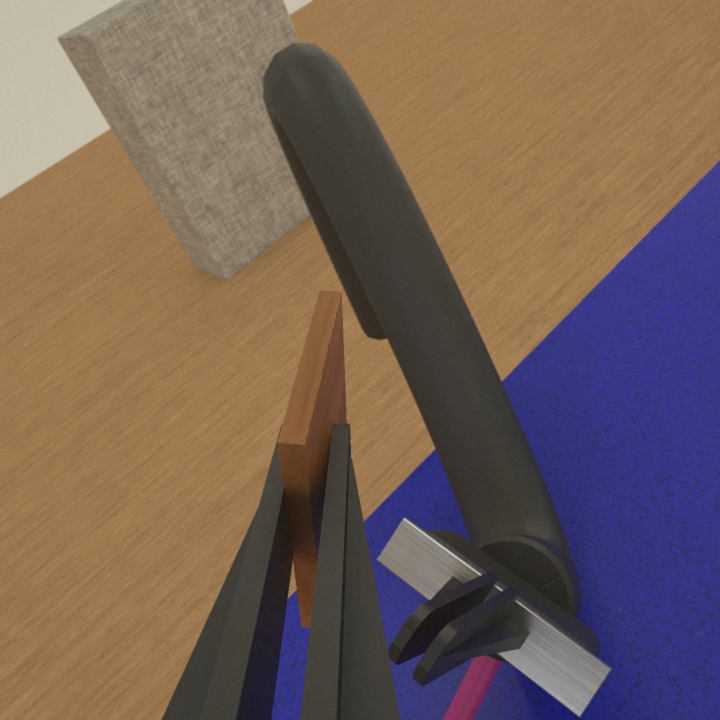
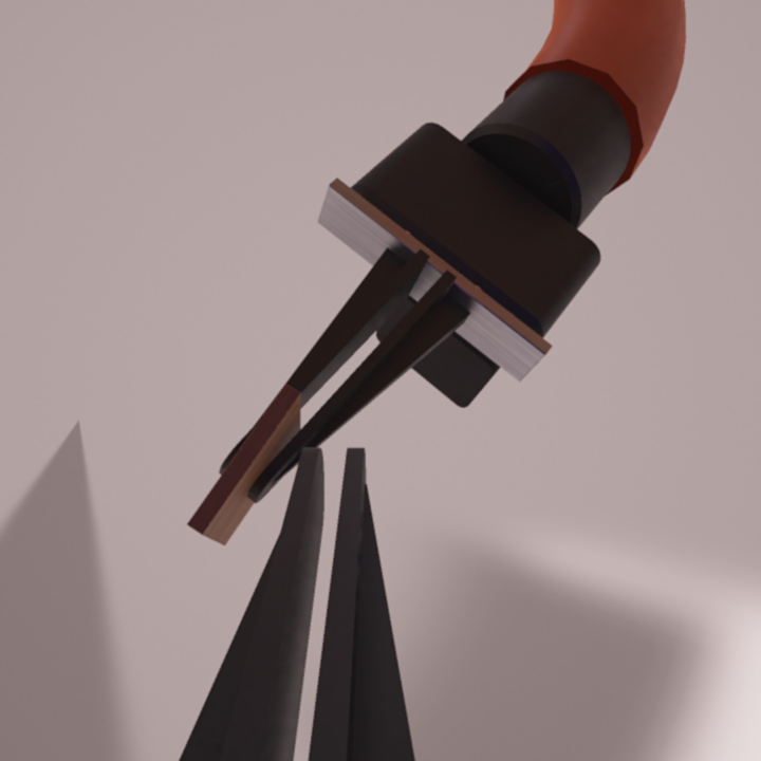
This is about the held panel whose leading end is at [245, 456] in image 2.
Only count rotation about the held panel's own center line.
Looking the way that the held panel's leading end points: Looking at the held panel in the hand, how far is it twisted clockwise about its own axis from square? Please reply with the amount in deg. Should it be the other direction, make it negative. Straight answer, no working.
6
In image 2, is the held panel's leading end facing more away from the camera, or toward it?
toward
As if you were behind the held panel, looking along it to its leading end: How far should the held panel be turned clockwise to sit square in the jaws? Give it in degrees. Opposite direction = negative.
-6
